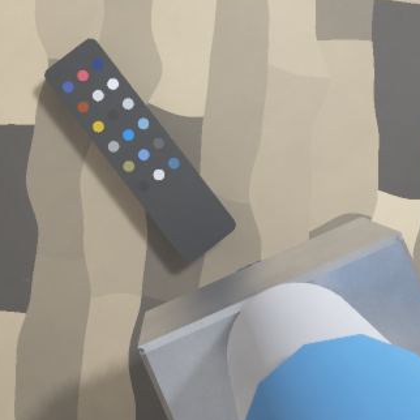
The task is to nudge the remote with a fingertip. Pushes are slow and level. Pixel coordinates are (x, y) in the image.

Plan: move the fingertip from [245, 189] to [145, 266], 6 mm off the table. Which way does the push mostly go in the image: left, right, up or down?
left

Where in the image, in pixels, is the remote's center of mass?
[140, 149]

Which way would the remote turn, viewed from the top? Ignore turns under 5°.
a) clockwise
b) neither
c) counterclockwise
a
